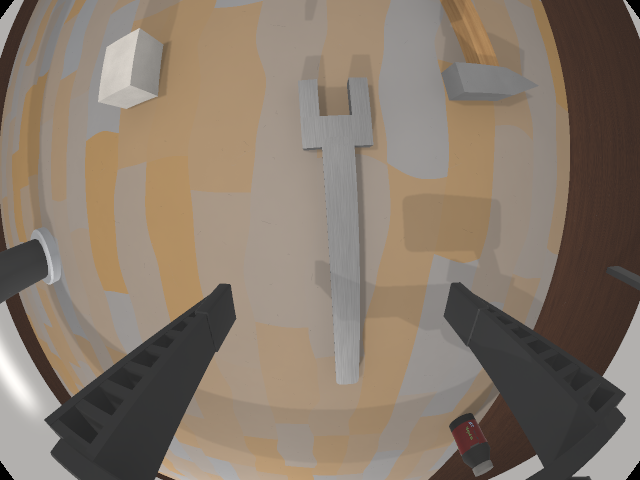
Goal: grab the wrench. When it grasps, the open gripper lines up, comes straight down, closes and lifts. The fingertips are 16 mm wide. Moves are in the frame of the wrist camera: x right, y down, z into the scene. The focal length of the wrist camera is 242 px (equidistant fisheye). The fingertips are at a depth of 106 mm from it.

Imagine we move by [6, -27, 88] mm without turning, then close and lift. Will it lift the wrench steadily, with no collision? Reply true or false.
true

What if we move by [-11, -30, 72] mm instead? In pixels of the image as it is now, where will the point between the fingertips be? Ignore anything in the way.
[320, 238]

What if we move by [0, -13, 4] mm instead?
[343, 275]

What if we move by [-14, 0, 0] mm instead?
[312, 305]

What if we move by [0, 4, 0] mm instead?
[344, 314]

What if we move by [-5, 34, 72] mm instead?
[328, 323]

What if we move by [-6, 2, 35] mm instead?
[328, 292]

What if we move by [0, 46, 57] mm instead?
[335, 344]

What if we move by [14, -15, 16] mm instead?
[367, 268]
